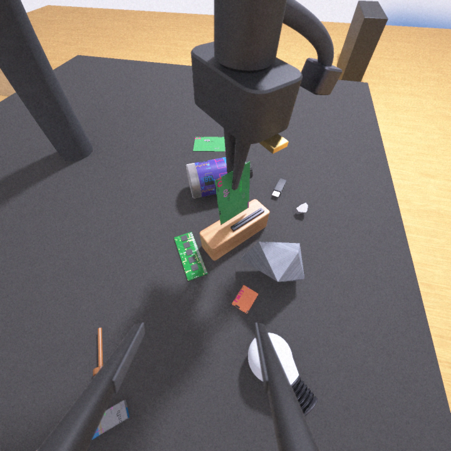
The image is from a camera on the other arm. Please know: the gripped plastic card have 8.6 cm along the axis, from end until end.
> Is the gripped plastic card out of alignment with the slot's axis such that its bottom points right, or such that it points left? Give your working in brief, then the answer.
Bottom at (235, 216)
50 mm back along its center line: (234, 192)
If it were straight, that would be at (236, 193)
The difference has a component of 2.2 px left
At about 0.75 px/mm, that's 2.2 / 0.75 = 2.9 mm
Its rear end leans asin(2.9 / 50) = 3° that way, so its bottom points right
Final answer: Right
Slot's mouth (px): (247, 218)
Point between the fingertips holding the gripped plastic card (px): (232, 186)
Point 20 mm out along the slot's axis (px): (248, 209)
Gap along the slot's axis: 3.4 mm
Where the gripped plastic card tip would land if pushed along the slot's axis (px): (235, 217)
